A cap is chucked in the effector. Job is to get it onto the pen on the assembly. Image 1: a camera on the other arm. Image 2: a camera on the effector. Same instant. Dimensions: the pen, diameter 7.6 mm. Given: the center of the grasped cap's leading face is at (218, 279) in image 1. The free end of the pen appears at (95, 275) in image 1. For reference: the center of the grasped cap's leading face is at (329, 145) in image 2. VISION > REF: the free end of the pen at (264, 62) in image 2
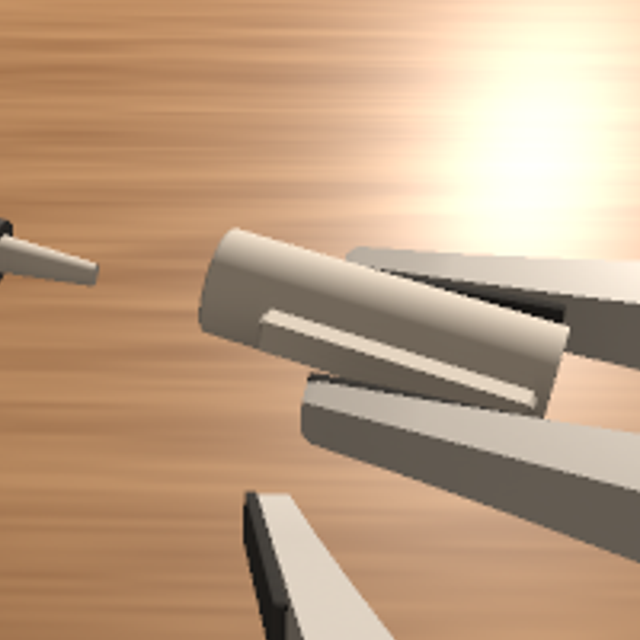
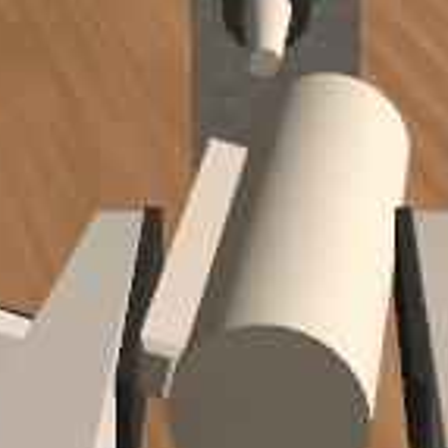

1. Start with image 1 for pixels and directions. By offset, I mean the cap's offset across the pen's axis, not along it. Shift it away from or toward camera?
Toward

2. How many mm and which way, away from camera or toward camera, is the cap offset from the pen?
4 mm away from the camera.

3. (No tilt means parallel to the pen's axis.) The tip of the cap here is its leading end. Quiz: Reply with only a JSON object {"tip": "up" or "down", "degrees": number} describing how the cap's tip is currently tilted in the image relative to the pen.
{"tip": "up", "degrees": 4.4}

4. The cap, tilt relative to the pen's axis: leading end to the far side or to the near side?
Far side

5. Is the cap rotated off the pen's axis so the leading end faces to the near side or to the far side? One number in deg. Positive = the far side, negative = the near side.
4.7
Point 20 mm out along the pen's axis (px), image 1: (293, 321)
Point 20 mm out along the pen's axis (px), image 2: (258, 186)
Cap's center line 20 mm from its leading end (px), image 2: (296, 293)
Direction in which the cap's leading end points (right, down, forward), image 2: [0.11, -0.23, 0.97]
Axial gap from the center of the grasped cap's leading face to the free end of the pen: 11 mm
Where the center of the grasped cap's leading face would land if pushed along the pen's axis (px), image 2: (327, 78)
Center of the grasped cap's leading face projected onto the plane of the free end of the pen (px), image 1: (110, 255)
